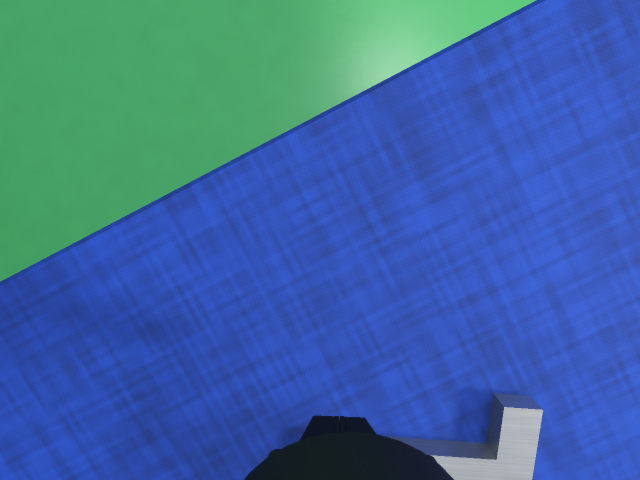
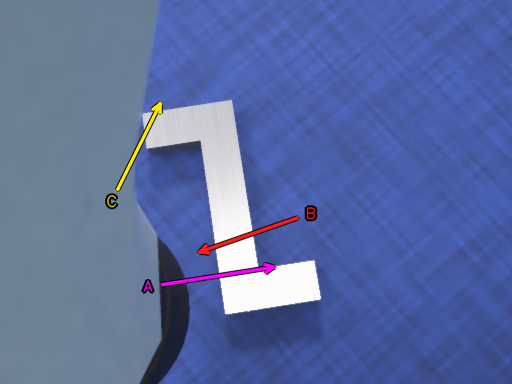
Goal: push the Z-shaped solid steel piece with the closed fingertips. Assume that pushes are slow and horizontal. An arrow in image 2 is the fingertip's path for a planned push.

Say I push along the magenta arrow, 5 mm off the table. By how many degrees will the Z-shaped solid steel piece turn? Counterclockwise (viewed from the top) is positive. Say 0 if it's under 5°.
25
